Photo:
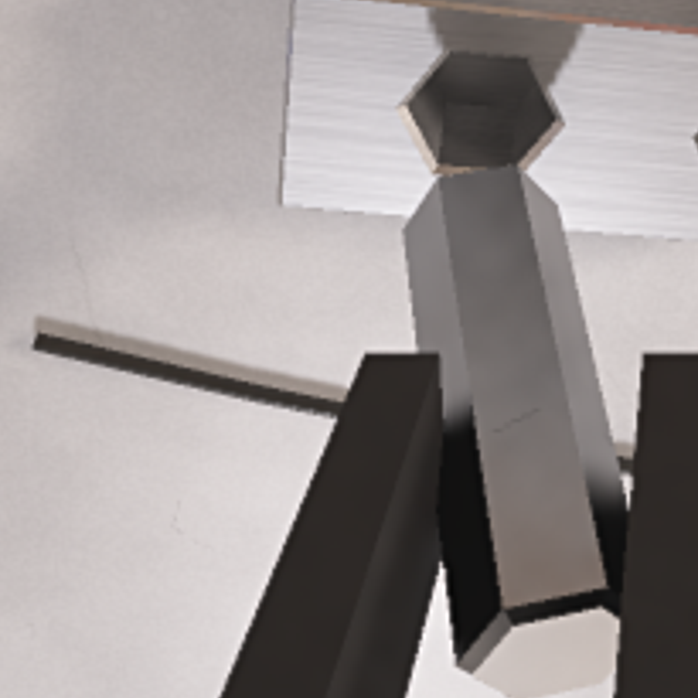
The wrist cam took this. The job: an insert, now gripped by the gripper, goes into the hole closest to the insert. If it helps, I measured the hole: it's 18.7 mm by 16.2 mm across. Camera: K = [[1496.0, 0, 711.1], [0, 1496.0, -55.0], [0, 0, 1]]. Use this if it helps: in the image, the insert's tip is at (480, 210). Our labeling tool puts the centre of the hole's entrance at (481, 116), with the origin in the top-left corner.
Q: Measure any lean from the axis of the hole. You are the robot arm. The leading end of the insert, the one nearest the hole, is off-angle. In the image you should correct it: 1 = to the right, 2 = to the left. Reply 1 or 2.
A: 1
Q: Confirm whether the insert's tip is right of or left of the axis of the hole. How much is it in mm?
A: Right, 1 mm
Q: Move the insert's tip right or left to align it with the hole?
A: Left
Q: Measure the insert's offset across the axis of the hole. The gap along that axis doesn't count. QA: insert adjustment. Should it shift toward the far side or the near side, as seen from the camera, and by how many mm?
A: Near side, 6 mm
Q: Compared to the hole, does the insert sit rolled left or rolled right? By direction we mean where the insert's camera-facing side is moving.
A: Left
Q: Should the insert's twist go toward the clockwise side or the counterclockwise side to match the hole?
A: clockwise
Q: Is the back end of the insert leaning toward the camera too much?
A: No
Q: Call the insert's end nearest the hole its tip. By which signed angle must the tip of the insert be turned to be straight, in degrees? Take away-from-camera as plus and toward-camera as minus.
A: +13°
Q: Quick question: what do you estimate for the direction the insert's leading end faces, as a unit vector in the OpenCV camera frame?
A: [-0.25, -0.60, 0.76]
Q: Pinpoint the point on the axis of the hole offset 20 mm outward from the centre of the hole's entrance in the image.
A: (473, 207)
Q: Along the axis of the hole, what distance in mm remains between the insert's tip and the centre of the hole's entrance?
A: 12 mm
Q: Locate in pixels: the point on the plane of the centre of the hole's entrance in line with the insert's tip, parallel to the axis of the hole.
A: (484, 157)
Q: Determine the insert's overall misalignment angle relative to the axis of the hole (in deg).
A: 17°
